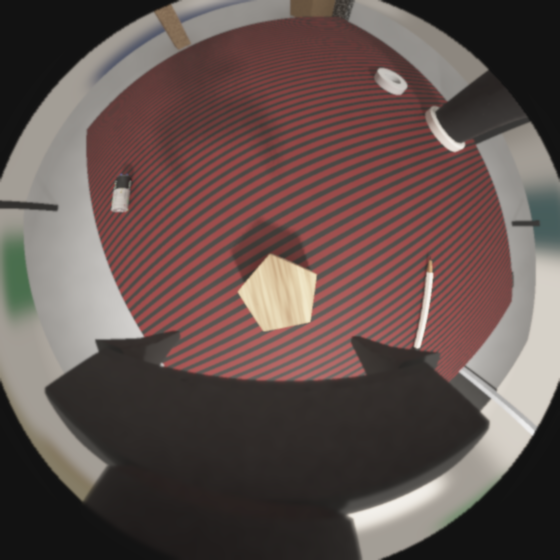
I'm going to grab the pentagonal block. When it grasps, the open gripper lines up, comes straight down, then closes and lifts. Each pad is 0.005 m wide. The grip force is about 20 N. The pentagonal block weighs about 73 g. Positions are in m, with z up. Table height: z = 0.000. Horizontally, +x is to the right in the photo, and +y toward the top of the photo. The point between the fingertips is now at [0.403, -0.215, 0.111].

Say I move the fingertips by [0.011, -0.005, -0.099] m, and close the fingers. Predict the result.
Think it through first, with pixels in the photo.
Open fingertips: [236, 299] and [327, 300]
Their height above the table: 0.012 m
Way in: clear.
The fingers overlap it by 0.022 m from their tips.
Width at the pads: 0.063 m
Once gripped, the pads press on it about 20° from head-on.
Weight: about 73 g
Center of mass: [279, 291], 0.011 m horizontally from the middle of where it's gripped
The pads can hold that.
Answer: It's held firmly, and lifts cleanly.

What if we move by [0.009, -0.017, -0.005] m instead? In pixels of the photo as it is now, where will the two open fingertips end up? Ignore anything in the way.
[201, 356] and [357, 358]

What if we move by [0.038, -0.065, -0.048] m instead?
[258, 377] and [360, 373]

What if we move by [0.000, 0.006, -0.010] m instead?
[186, 318] and [346, 322]

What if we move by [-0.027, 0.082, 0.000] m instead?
[138, 198] and [303, 180]
